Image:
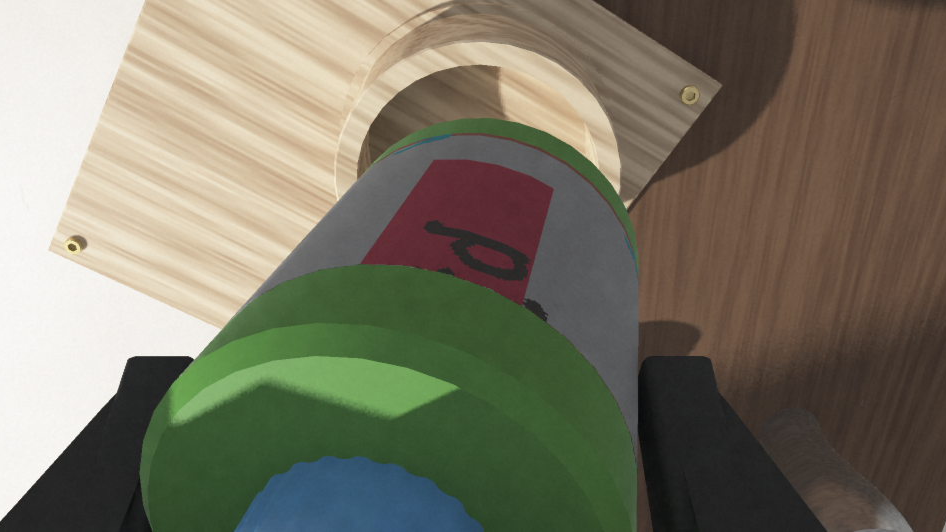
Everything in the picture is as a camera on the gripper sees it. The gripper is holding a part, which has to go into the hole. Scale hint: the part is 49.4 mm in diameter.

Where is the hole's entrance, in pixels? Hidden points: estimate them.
(477, 184)
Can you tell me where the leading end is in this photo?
(488, 258)
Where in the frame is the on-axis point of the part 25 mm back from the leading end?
(457, 335)
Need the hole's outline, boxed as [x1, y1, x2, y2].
[357, 65, 599, 287]
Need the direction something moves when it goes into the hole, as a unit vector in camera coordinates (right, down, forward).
[0.00, -0.49, 0.87]
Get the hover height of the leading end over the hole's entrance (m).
0.0361
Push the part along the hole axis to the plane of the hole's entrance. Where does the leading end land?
(484, 174)
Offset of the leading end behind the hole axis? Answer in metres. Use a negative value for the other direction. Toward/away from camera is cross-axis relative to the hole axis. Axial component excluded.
-0.0024
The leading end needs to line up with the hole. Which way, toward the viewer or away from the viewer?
Away
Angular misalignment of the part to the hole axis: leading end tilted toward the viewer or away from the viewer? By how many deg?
3° away
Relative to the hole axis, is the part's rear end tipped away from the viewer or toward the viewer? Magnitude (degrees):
3° toward
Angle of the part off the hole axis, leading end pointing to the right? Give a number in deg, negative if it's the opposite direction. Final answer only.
11
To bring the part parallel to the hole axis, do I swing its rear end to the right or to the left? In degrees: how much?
11° right
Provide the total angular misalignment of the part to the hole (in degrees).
11
